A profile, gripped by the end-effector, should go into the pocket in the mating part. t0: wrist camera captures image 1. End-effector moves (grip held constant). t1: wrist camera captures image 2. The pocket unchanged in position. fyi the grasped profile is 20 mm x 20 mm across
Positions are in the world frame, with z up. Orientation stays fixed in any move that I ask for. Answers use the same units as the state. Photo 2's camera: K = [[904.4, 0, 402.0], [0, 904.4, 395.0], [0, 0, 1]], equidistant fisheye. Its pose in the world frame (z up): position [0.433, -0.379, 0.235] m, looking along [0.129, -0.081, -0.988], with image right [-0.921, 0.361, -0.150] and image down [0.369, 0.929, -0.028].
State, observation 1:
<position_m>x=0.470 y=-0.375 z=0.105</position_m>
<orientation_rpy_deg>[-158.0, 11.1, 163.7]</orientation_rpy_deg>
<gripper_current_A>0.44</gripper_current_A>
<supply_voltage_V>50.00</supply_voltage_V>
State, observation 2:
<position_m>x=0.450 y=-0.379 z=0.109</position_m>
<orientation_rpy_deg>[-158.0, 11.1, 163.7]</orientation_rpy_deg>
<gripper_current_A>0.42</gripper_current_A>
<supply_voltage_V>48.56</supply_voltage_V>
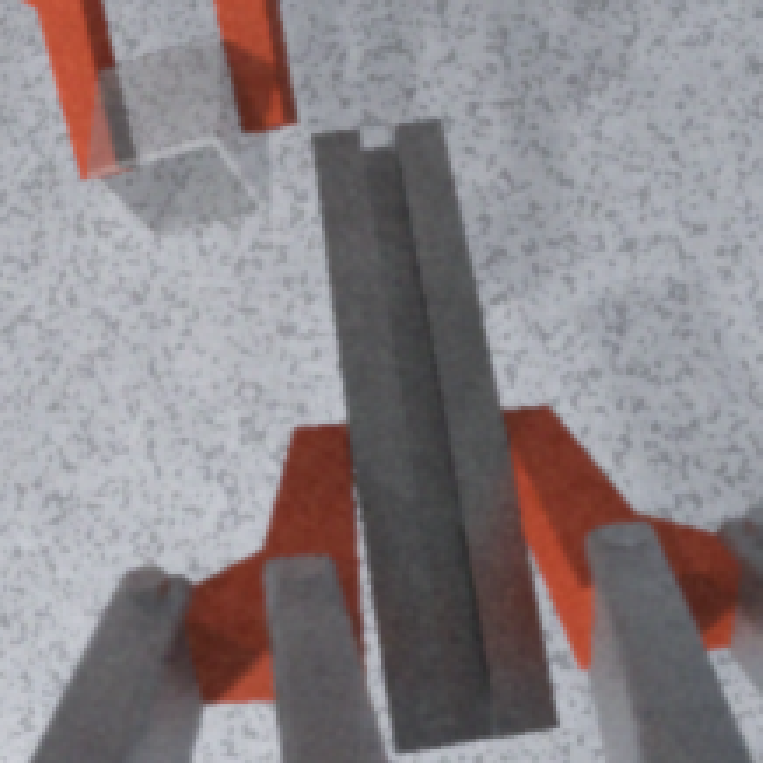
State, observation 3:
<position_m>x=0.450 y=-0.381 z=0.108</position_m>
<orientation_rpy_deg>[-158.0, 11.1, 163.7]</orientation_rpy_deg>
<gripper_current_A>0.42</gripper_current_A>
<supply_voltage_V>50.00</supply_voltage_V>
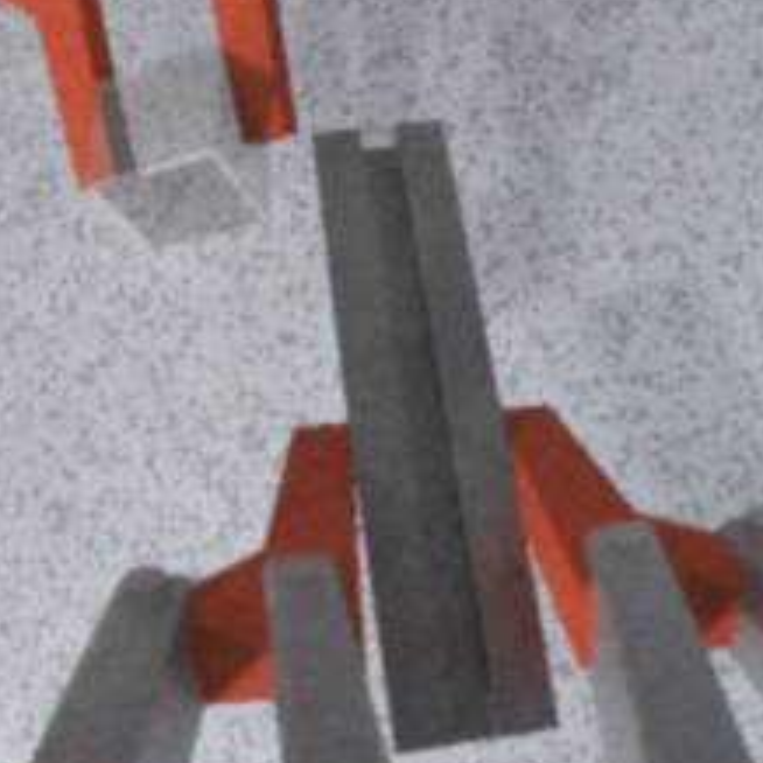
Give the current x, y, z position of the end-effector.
x=0.450 y=-0.381 z=0.108
